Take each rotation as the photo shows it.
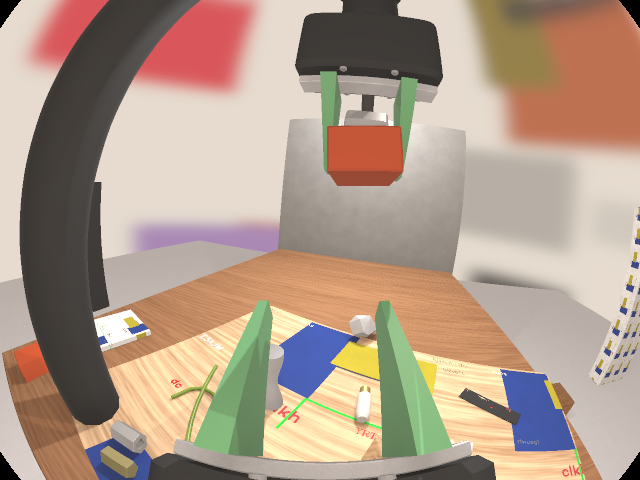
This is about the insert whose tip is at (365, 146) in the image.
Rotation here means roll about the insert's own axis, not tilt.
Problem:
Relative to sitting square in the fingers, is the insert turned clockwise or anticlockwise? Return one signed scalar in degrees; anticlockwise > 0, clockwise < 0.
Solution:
6

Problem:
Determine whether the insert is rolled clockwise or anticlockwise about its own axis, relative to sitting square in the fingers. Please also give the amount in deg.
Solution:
6° anticlockwise
